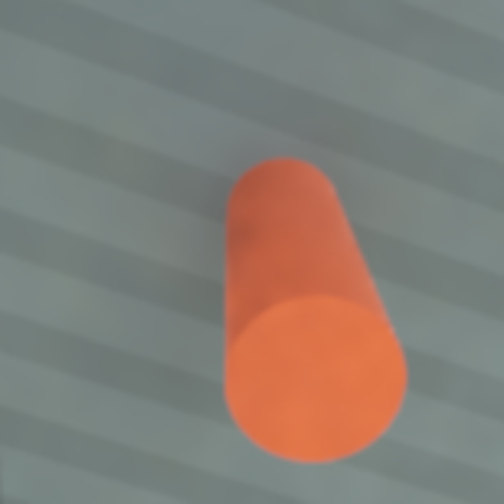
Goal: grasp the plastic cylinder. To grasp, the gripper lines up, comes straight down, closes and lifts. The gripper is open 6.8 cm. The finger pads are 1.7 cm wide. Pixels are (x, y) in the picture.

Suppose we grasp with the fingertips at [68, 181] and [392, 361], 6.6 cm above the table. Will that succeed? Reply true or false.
true
